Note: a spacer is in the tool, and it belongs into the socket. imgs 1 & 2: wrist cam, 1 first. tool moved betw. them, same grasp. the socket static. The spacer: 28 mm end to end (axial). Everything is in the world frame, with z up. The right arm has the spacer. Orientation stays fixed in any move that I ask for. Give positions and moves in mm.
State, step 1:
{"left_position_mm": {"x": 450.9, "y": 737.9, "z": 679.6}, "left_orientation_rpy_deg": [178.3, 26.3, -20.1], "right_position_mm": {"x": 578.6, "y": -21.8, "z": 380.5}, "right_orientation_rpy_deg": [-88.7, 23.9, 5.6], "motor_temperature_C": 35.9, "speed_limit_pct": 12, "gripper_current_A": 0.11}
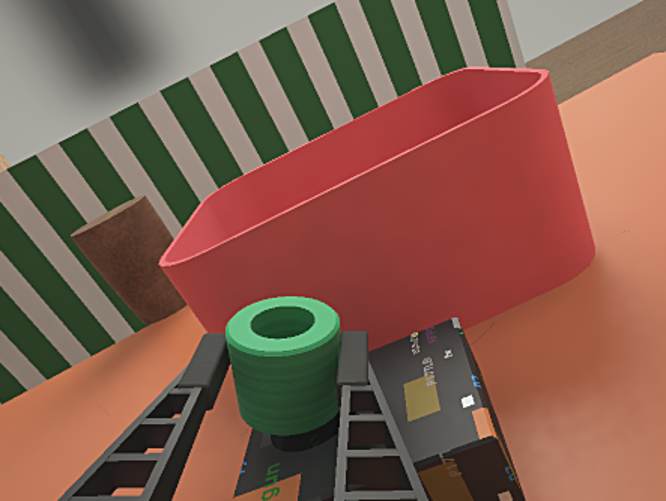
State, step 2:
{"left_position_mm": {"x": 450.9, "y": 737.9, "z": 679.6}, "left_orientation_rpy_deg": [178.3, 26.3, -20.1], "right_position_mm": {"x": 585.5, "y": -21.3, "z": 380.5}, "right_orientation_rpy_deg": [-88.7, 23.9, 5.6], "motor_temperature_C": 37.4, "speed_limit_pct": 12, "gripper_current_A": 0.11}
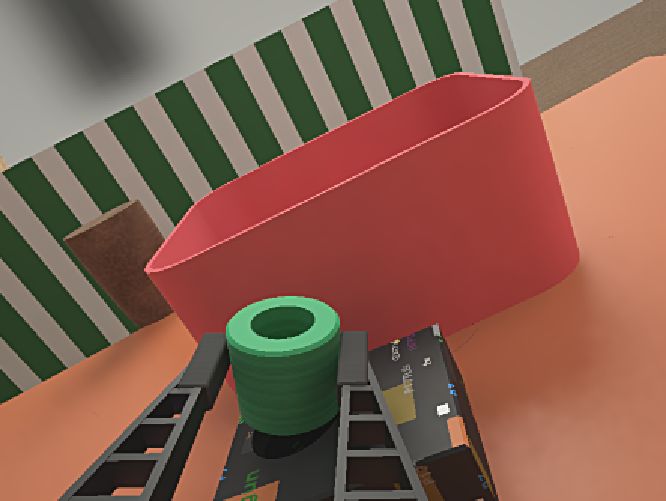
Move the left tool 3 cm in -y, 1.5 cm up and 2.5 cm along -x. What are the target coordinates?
{"x": 425.9, "y": 707.9, "z": 694.6}
